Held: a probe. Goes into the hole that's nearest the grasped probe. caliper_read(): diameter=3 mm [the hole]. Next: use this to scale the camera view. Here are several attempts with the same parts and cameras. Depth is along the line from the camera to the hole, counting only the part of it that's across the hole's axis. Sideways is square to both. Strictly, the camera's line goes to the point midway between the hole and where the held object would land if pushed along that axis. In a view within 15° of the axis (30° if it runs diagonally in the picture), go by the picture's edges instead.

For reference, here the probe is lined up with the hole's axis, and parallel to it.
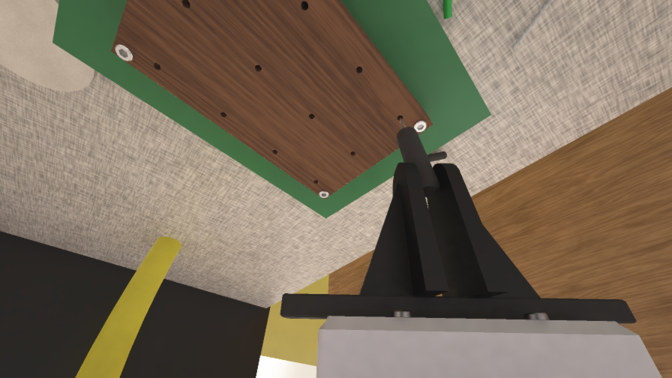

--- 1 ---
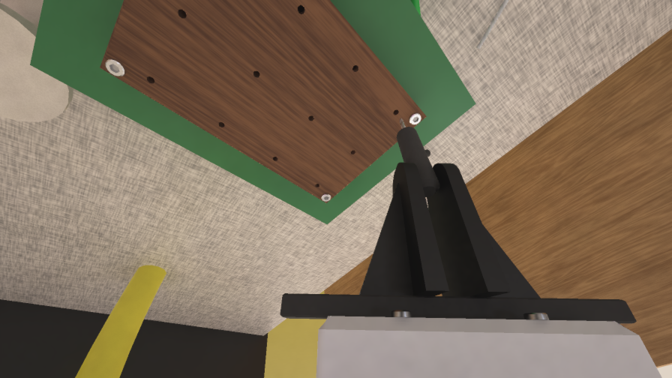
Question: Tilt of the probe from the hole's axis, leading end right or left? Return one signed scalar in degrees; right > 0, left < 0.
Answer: 8
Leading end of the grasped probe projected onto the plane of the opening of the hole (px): (395, 112)
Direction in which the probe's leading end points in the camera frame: [0.01, -0.69, 0.72]

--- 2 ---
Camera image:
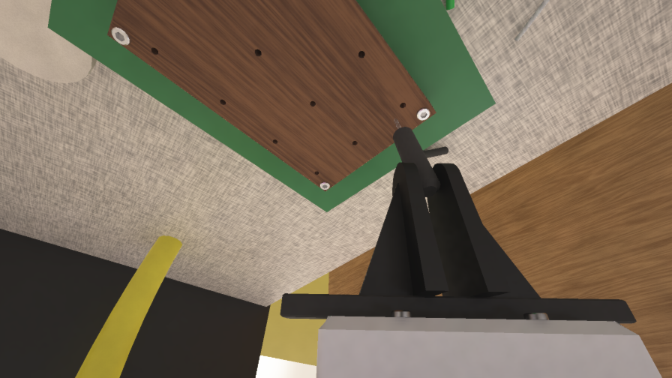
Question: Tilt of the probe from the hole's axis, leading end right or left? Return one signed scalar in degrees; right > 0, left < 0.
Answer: -3
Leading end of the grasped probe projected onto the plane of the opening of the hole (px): (394, 116)
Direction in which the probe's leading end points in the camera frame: [-0.04, -0.69, 0.72]

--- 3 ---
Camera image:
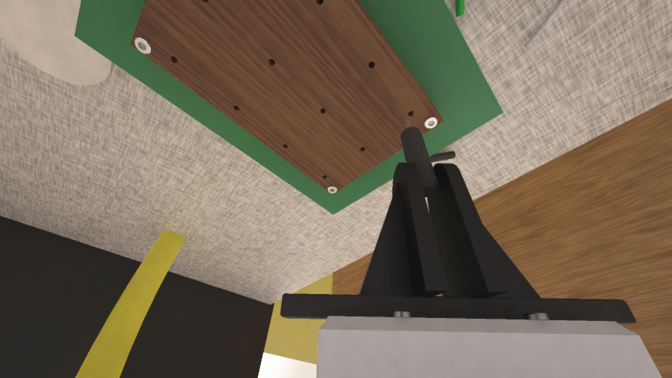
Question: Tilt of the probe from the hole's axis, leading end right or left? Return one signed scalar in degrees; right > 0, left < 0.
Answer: 2
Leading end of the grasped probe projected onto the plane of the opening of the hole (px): (405, 116)
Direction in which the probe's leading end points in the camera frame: [0.08, -0.69, 0.72]
